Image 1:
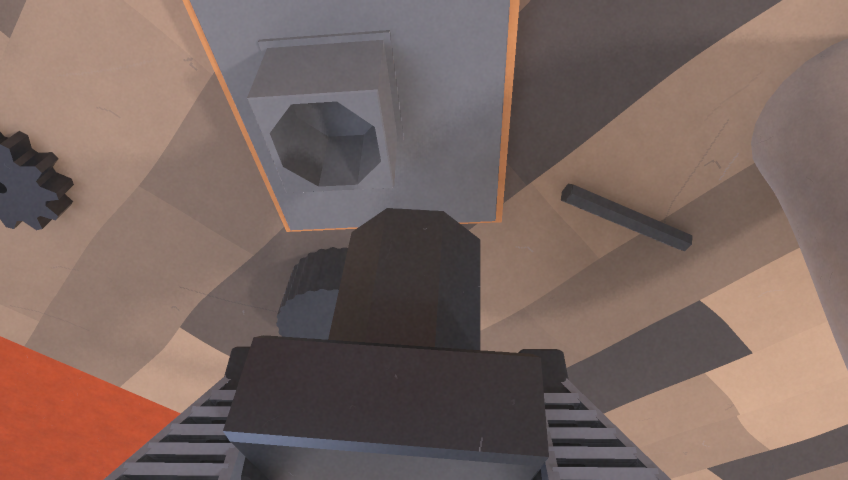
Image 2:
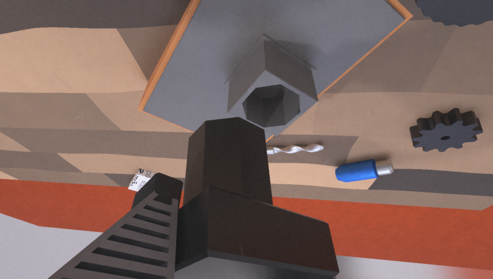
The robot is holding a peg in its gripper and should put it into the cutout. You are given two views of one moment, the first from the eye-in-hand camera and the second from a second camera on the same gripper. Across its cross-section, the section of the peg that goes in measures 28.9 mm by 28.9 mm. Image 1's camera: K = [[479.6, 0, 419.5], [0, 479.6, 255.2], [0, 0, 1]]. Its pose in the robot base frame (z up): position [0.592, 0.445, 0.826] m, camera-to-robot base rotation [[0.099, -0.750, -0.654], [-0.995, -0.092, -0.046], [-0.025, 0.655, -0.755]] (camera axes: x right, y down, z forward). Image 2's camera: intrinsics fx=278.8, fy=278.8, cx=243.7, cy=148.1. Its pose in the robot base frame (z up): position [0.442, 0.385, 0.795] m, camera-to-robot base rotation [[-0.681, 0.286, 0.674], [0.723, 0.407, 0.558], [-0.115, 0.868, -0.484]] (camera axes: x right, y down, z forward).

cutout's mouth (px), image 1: (326, 147)
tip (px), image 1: (416, 249)
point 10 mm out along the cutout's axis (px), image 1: (322, 171)
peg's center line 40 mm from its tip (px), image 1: (398, 419)
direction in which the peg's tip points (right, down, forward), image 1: [0.08, -0.79, 0.61]
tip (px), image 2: (228, 141)
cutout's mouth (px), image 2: (271, 107)
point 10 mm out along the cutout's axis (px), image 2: (272, 121)
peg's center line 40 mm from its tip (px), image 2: (230, 243)
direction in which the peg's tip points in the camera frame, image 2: [-0.05, -0.81, 0.59]
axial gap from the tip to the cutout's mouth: 36 mm
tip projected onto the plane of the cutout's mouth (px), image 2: (232, 82)
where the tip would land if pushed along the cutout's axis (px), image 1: (418, 148)
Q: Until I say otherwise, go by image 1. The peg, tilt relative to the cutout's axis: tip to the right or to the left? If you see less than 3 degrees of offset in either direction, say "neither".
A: right
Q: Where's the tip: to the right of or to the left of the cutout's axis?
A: right
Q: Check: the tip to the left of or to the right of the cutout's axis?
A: right
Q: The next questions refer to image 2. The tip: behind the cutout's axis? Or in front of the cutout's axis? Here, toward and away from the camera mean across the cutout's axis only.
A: in front
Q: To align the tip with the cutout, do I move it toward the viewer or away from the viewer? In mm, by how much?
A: away, 17 mm
